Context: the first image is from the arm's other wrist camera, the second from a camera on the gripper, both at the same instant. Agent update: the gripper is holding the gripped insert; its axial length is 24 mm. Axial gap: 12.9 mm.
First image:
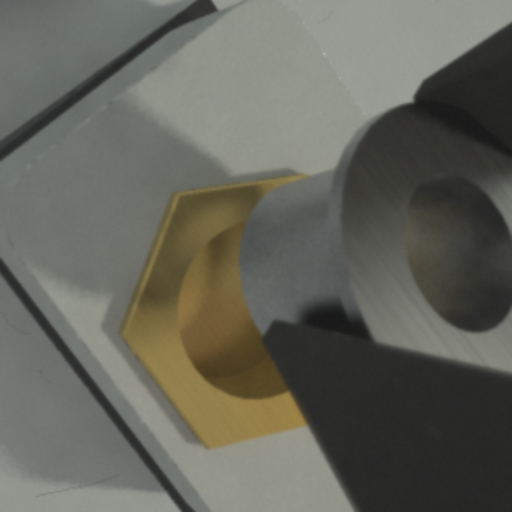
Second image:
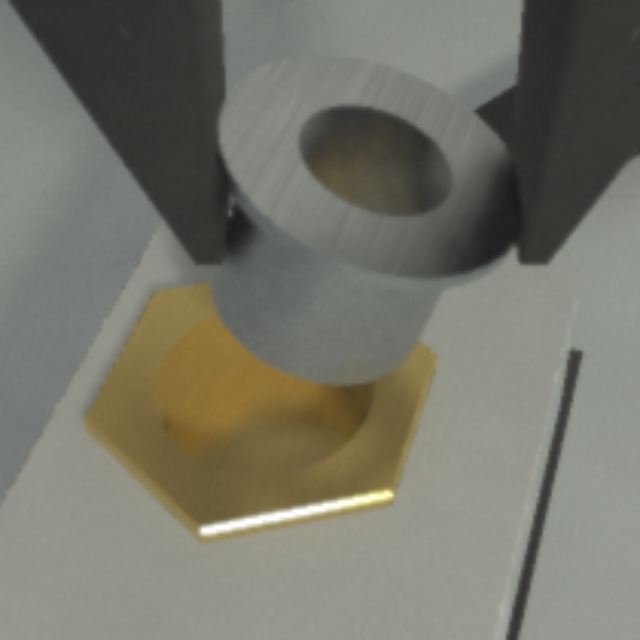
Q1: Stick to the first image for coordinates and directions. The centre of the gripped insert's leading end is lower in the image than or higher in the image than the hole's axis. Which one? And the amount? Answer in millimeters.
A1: higher, 7 mm
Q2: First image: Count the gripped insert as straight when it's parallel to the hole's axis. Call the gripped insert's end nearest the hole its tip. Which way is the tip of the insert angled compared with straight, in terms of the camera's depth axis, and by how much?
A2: Toward the camera, 5°
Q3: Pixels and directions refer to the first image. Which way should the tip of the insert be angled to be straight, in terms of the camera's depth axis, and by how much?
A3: Away from the camera, 5°
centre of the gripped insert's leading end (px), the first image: [316, 274]
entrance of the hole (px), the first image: [260, 309]
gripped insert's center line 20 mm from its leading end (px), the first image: [434, 255]
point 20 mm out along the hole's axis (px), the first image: [338, 337]
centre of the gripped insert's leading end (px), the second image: [316, 298]
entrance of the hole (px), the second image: [264, 384]
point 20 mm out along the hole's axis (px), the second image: [258, 276]
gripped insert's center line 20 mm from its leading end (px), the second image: [365, 183]
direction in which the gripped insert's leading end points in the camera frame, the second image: [-0.29, 0.71, 0.64]
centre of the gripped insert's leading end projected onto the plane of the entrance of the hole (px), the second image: [317, 366]
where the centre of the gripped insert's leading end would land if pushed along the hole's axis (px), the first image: [269, 262]
